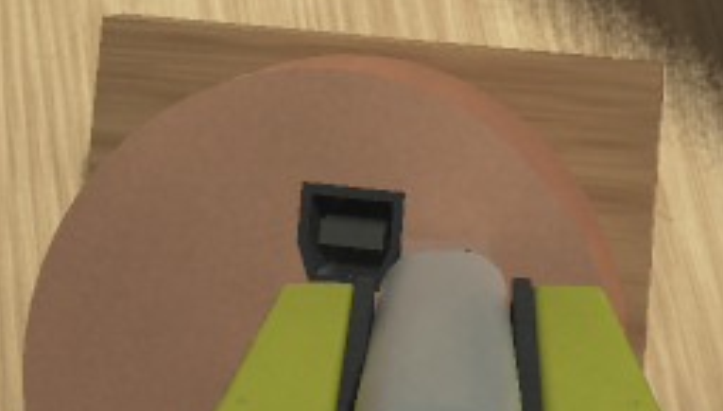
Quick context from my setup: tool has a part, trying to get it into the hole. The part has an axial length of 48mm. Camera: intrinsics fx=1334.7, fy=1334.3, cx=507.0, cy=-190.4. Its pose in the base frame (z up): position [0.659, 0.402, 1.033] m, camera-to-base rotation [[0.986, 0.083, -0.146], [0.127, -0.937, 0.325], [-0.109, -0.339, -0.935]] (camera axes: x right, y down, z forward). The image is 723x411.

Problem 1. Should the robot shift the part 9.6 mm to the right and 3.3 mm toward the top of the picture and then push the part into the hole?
Not yet. That move goes the wrong way. Tilt the part's back end 9.7° to the left, pivoting on its tip. Twist it 3.2° clockwise, as seen from its back end. Move the part 9.6 mm to the left and 3.3 mm toward the top of the picture. Then push it straight in.
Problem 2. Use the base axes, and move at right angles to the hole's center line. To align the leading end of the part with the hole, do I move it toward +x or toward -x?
-x
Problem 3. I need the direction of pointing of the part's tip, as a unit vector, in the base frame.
[-0.17, 0.24, -0.95]
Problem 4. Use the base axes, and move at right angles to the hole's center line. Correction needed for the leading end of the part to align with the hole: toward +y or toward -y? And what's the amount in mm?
2.3 mm +y
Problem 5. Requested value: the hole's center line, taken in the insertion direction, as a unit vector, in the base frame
[-0.01, 0.25, -0.97]
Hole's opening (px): [349, 237]
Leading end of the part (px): [444, 277]
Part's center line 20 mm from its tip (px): [441, 343]
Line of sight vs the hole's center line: 18.9°
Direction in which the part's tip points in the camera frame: [-0.04, 0.08, 1.00]
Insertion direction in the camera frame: [0.13, 0.09, 0.99]
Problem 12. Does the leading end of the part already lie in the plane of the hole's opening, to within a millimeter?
Yes
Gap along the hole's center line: 0.8 mm
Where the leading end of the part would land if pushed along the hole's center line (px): [446, 275]
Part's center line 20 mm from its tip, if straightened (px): [400, 341]
